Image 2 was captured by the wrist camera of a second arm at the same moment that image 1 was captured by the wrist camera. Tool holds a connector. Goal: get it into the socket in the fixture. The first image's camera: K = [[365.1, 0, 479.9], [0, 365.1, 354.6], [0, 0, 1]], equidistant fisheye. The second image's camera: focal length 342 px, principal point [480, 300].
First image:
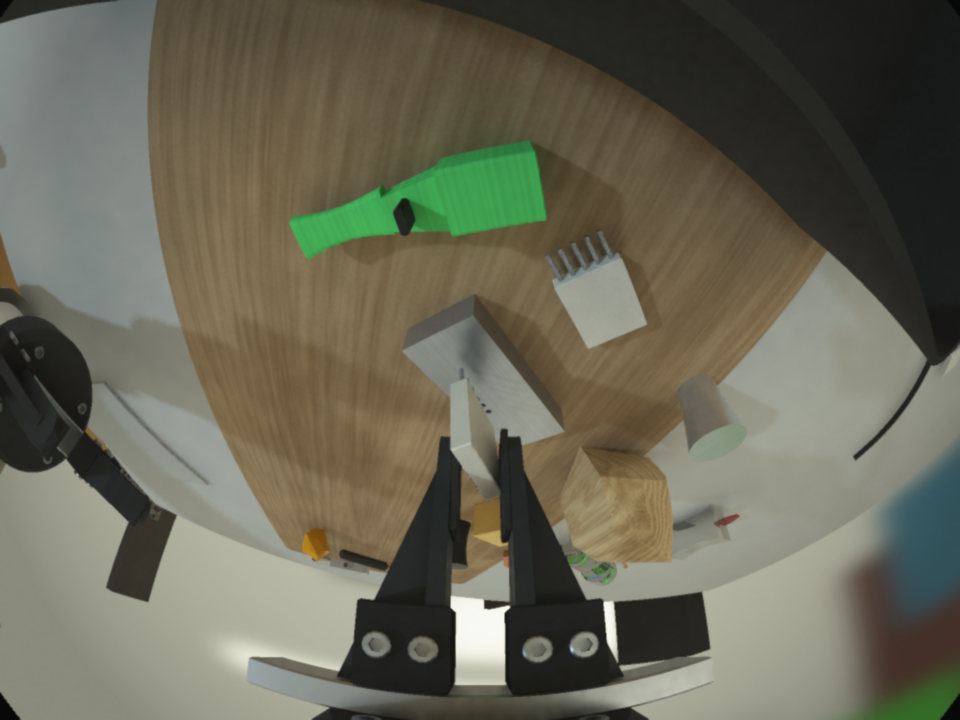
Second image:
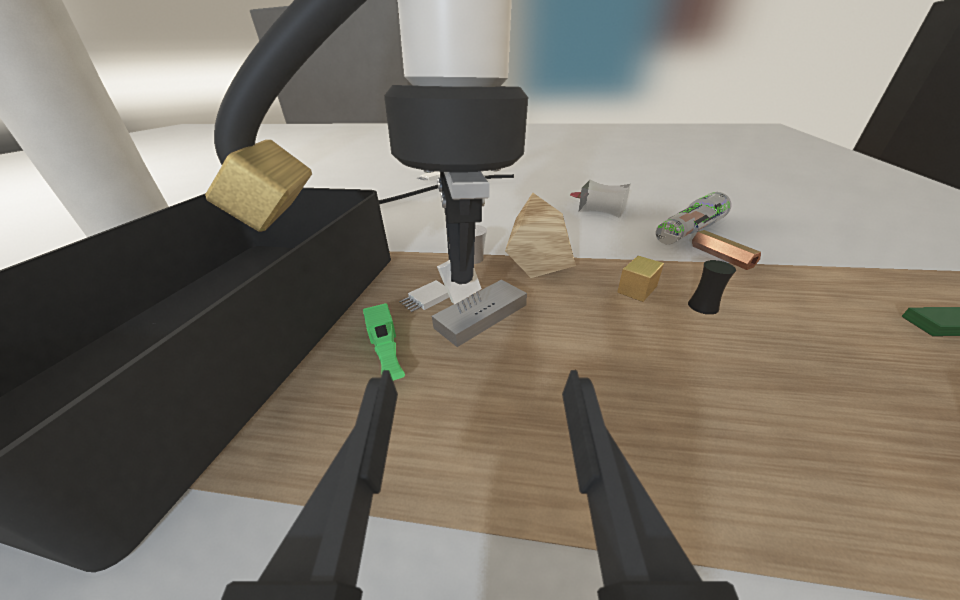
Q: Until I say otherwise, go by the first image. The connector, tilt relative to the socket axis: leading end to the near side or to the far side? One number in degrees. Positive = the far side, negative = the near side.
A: 14

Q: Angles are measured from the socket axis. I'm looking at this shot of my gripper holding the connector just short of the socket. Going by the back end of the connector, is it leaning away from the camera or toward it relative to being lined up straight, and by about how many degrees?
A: Toward the camera, 14°

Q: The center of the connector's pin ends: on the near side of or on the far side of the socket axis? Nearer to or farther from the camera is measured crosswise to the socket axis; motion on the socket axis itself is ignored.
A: near side

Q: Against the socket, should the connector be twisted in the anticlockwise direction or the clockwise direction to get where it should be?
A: anticlockwise

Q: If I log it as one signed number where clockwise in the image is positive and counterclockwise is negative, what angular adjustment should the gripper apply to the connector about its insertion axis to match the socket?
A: -10°

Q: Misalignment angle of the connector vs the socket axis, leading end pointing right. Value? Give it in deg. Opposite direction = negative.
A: -5

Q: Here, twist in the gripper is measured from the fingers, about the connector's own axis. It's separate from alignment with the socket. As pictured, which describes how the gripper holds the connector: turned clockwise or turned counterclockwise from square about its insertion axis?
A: It's held turned counterclockwise from square.

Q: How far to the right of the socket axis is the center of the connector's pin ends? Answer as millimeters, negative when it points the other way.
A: -1.7

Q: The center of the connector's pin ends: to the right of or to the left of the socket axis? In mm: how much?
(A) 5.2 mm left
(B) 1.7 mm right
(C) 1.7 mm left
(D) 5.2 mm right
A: C
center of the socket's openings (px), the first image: [476, 399]
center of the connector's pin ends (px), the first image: [471, 389]
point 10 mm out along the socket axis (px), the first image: [475, 426]
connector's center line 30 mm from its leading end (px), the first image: [478, 467]
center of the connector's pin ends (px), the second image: [471, 307]
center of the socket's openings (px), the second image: [485, 308]
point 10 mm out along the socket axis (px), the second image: [484, 294]
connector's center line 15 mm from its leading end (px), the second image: [463, 286]
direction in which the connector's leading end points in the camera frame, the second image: [0.29, 0.82, 0.50]
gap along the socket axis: 3.2 mm
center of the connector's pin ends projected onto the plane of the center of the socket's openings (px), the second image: [471, 311]
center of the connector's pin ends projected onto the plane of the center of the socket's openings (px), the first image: [472, 380]

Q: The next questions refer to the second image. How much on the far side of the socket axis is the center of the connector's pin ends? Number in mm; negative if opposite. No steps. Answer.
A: -2.3
